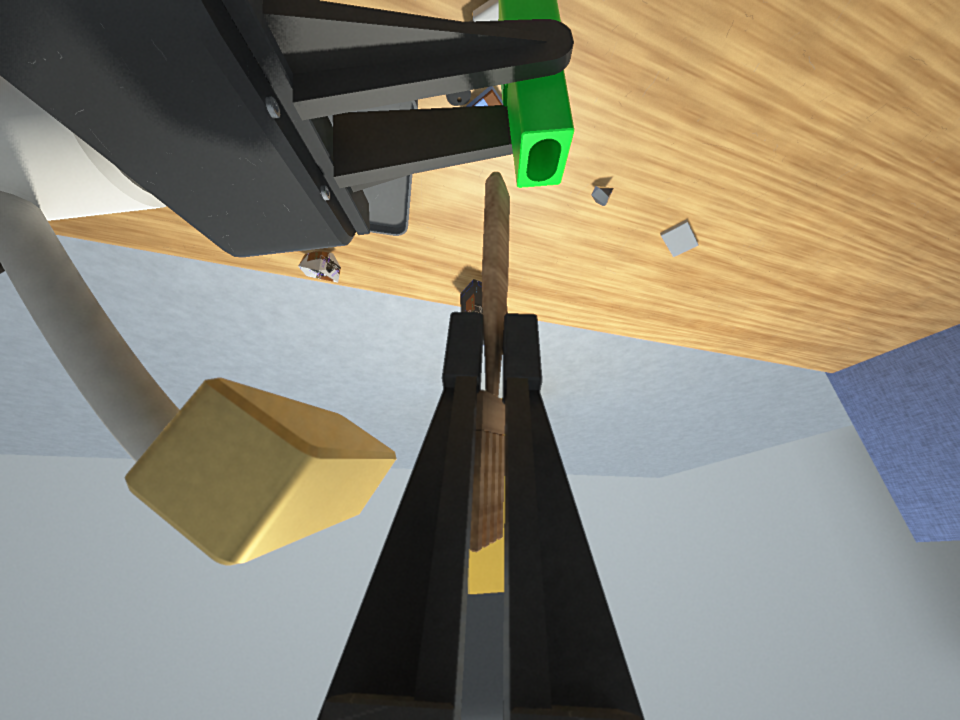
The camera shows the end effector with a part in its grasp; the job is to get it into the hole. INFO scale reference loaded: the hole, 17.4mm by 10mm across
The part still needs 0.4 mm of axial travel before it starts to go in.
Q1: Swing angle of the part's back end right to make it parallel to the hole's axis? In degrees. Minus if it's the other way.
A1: 6

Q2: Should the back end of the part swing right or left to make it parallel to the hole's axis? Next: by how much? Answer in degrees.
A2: 6° right

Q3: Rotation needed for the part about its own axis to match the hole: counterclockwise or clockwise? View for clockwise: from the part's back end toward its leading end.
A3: Clockwise

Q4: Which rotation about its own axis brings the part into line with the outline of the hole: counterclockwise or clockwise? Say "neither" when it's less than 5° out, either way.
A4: Clockwise

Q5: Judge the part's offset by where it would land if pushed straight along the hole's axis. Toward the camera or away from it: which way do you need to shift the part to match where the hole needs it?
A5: Toward

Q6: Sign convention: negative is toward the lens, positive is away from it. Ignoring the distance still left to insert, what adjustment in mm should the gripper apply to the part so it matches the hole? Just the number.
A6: -3

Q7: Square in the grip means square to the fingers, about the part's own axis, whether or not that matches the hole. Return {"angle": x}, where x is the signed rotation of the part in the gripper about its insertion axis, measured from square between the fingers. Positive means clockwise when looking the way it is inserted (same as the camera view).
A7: {"angle": -20}

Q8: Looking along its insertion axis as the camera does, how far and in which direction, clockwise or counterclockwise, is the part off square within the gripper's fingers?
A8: It's 20° counterclockwise off square in the fingers.

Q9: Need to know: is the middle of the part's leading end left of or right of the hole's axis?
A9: Left

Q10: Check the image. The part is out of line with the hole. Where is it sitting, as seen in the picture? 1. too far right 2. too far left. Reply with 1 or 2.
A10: 2
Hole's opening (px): [543, 161]
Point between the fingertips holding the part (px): [493, 327]
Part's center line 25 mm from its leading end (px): [496, 247]
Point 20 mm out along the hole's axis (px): [551, 216]
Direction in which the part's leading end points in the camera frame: [0.04, -0.97, 0.26]
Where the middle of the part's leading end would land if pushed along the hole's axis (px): [498, 178]
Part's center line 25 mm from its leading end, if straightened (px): [505, 247]
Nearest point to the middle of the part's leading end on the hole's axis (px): [543, 162]
